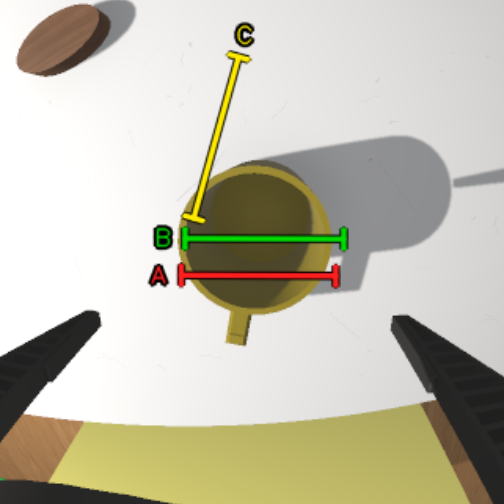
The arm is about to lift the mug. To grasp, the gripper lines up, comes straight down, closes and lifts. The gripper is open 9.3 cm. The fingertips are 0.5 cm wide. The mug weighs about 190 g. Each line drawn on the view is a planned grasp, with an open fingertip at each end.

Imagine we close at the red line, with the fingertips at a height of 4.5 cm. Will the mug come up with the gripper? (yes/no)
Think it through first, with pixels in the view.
Open fingertips: (181, 275) and (335, 276)
Way in: clear.
The fingers overlap it by 3.5 cm from their tips.
Width at the pads: 4.7 cm
Once gripped, the pads press on it head-on.
Weight: about 190 g
Center of mass: (256, 233), 2.3 cm horizontally from the middle of where it's gripped
The pads can hold that.
Answer: yes
